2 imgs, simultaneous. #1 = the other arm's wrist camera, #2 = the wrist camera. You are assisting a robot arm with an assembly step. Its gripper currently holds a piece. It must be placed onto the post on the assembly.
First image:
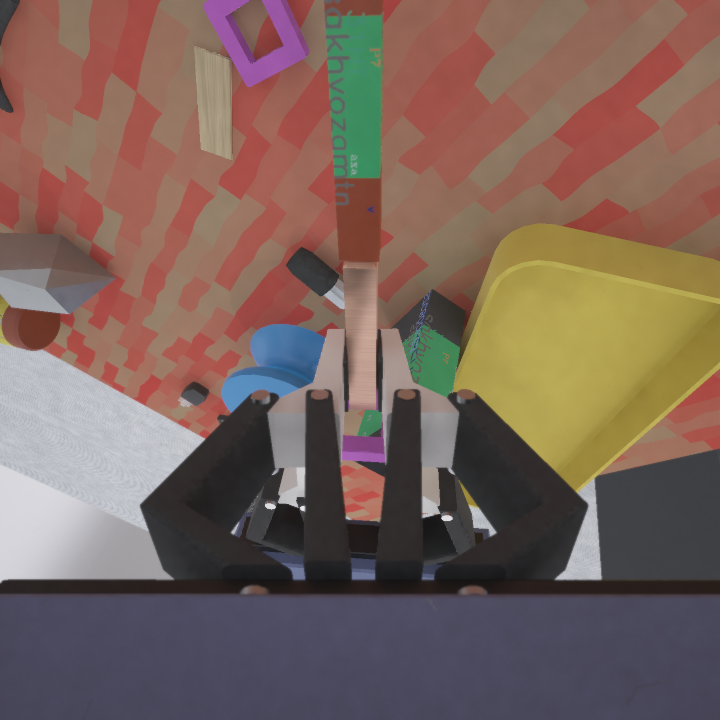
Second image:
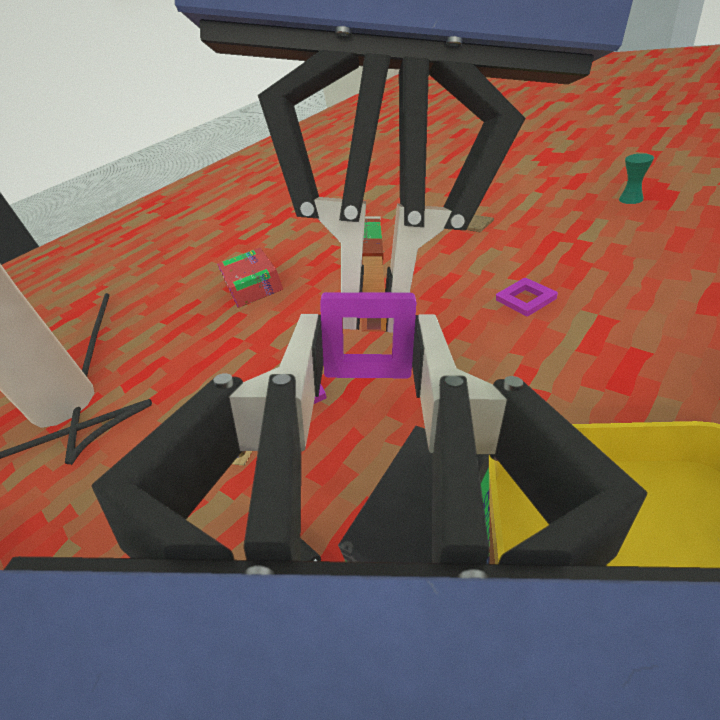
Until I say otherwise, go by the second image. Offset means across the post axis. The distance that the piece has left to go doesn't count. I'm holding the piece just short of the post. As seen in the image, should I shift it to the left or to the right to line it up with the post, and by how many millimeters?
To the right, 2.3 mm
